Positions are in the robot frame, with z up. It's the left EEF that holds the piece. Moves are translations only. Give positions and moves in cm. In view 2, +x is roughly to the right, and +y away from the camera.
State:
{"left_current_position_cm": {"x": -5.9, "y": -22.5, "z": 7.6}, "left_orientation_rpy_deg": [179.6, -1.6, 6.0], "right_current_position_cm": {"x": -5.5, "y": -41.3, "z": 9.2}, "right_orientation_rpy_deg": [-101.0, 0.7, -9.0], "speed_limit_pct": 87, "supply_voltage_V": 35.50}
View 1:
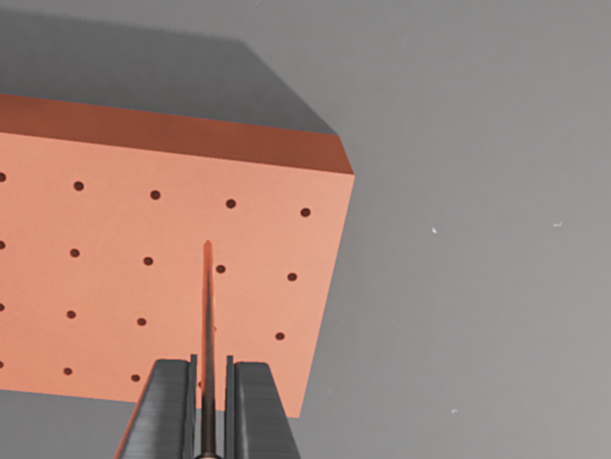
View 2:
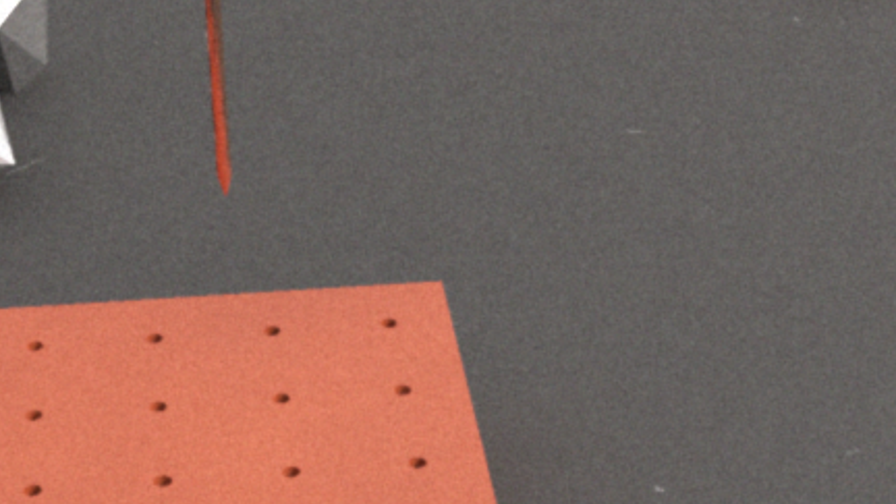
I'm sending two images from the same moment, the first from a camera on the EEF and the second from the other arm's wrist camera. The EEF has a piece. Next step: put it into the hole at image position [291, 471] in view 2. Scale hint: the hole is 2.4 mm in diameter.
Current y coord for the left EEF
-22.5
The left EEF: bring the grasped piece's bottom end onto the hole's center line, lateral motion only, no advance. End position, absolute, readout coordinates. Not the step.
{"x": -5.4, "y": -26.0, "z": 7.6}
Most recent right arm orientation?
[-101.0, 0.7, -9.0]
